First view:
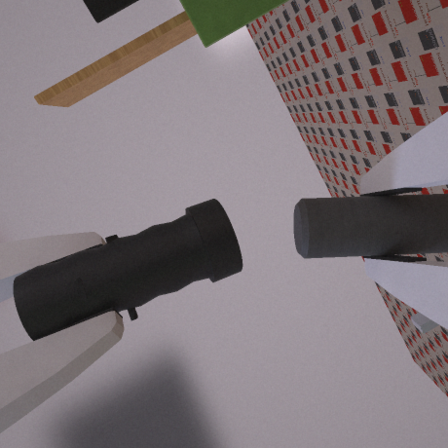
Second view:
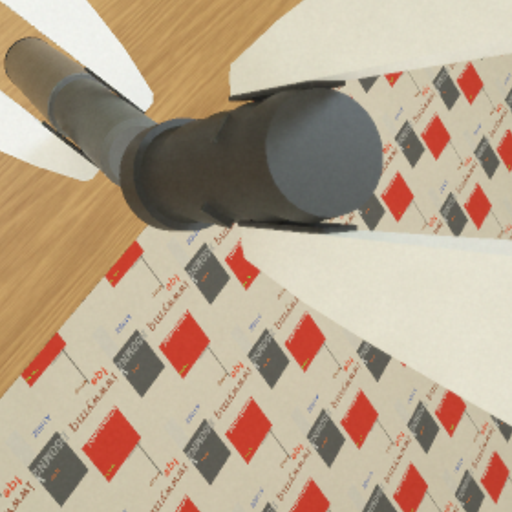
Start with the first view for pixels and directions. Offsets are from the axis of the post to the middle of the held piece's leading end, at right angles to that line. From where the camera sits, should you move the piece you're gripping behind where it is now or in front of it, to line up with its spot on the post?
Behind
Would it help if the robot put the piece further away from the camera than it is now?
Yes
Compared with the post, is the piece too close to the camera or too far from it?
Too close
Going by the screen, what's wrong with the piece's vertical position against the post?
It's low
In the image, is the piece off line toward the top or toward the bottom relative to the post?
Toward the bottom
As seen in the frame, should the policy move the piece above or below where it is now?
Above
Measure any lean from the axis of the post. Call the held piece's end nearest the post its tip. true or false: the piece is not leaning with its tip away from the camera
false
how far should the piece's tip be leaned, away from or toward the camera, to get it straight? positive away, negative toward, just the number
-13°
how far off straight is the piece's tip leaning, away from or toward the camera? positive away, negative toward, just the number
+13°
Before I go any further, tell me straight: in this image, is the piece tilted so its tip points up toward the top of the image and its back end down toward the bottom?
Yes
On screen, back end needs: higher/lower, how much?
Higher, 18°
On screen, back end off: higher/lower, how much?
Lower, 18°
